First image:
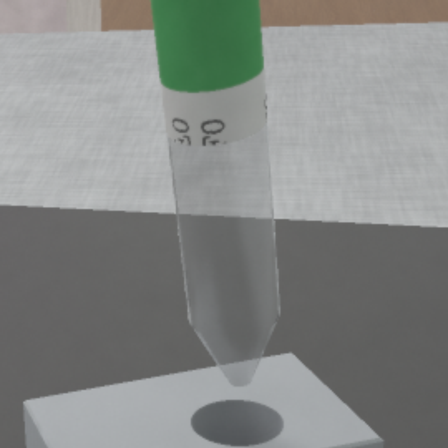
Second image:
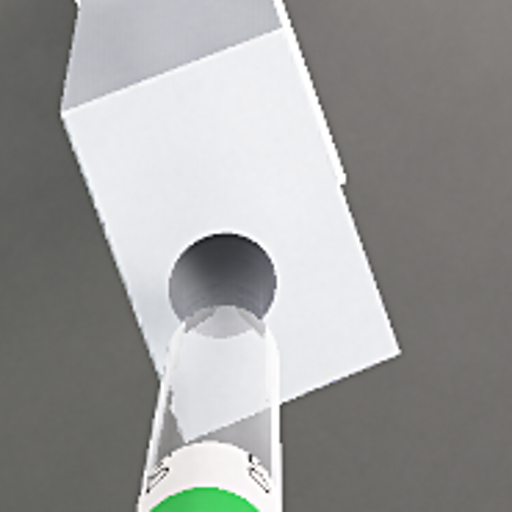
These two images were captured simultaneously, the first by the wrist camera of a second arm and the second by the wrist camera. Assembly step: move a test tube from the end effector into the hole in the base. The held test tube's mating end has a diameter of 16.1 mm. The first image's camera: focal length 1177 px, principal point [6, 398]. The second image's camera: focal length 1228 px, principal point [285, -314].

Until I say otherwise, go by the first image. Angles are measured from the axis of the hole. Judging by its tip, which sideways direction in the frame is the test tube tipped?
Right
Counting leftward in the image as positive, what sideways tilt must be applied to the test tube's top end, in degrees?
-6°
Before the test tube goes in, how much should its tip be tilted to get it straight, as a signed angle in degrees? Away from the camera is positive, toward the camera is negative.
-6°
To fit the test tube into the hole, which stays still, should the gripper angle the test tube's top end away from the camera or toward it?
Angle the top end 6 degrees away from the camera.
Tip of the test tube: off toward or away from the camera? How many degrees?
Away, 6°
